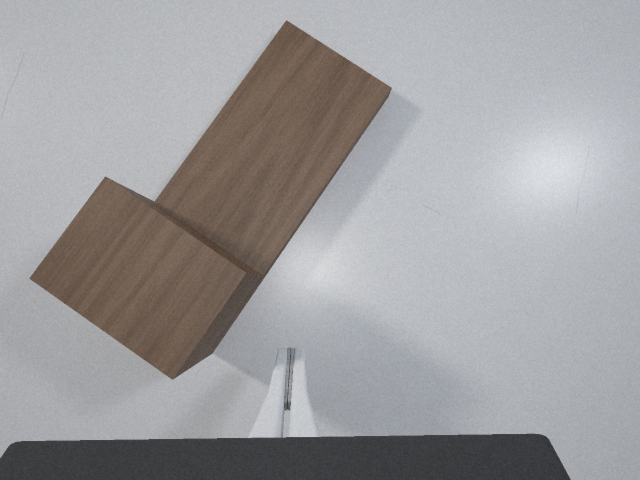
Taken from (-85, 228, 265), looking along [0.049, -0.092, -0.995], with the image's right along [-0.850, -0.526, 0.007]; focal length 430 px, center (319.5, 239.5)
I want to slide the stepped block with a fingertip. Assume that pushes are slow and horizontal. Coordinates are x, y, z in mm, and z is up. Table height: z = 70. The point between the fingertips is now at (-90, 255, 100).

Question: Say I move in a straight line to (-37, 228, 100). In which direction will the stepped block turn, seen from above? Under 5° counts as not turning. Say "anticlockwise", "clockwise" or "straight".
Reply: anticlockwise

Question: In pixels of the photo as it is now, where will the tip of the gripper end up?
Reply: (212, 219)

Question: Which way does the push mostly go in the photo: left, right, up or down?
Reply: up

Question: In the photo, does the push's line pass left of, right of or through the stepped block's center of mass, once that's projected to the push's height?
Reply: Right of it

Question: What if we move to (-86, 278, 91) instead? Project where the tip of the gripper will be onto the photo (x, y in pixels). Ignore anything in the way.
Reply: (253, 393)

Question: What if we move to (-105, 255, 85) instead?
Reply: (325, 365)

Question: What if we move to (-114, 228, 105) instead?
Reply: (384, 326)
